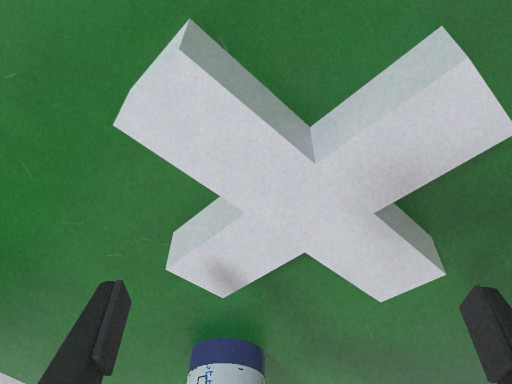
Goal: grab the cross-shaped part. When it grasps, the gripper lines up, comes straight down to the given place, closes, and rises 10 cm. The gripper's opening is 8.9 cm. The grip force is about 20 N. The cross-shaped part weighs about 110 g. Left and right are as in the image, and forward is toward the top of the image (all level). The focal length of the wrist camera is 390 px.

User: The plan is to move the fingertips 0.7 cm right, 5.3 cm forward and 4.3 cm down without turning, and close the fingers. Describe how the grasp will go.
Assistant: A finger catches its edge, and pushes it aside.

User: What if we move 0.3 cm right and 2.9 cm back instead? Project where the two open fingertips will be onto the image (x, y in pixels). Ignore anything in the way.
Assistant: (159, 339) and (442, 344)
